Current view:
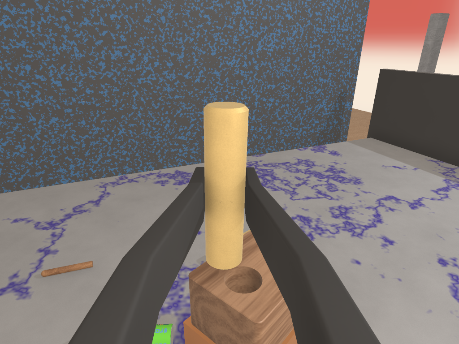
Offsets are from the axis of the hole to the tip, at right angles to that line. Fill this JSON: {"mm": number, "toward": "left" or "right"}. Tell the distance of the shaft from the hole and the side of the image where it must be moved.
{"mm": 12.6, "toward": "right"}
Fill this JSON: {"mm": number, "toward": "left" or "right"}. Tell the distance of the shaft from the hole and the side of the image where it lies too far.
{"mm": 12.6, "toward": "left"}
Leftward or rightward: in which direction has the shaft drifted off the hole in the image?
Leftward
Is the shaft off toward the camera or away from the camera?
away from the camera
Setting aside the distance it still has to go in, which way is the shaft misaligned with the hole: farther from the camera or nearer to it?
Farther
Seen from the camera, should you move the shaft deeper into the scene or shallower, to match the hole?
Shallower
